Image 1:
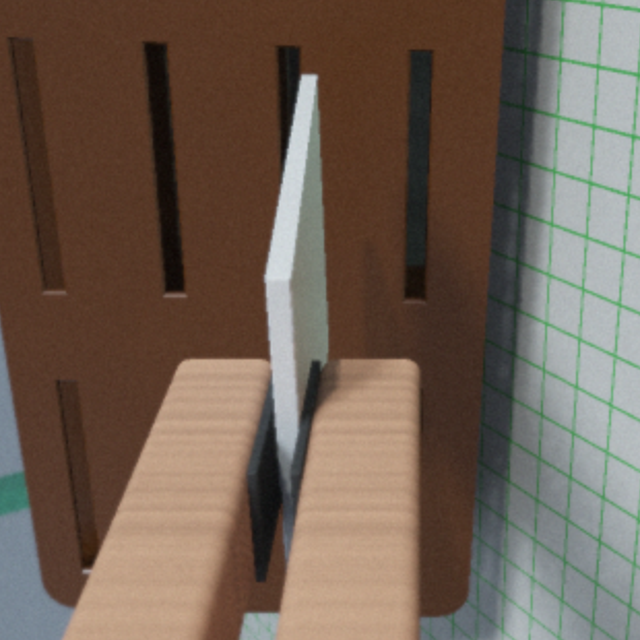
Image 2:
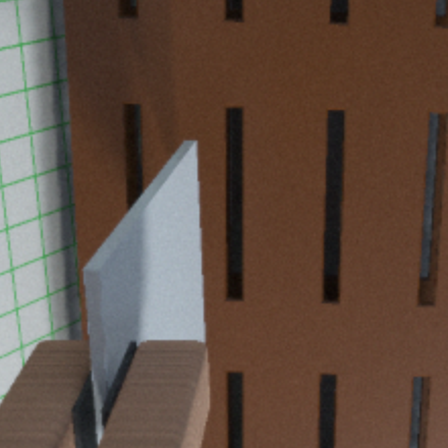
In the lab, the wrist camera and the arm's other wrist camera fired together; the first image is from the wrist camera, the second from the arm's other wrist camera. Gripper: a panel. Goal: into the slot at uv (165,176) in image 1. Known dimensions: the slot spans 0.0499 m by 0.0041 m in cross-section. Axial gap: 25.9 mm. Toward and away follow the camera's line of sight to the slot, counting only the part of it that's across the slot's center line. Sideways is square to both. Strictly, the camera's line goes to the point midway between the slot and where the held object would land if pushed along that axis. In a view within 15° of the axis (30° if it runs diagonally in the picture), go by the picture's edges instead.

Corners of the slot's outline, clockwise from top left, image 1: (143, 44), (166, 44), (185, 295), (165, 294)
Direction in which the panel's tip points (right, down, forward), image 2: [0.05, -0.36, 0.93]
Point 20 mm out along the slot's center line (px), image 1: (144, 208)
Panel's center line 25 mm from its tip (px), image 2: (176, 279)
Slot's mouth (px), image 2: (333, 209)
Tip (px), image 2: (195, 244)
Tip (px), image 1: (315, 214)
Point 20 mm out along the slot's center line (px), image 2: (333, 233)
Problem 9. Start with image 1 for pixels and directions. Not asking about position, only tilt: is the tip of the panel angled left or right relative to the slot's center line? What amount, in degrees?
2.8° left
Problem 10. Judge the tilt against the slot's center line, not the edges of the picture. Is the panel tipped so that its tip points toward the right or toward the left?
Its tip points toward the left.
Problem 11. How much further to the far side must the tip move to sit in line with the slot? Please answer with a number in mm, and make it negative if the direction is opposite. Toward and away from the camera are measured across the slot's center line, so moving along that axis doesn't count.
15
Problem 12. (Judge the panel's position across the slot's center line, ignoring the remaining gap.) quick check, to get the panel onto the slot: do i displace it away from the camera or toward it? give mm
away from the camera, 15 mm
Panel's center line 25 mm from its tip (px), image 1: (311, 266)
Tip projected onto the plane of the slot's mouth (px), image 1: (326, 173)
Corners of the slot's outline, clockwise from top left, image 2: (327, 109), (344, 110), (338, 302), (322, 301)
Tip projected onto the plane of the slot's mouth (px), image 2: (207, 211)
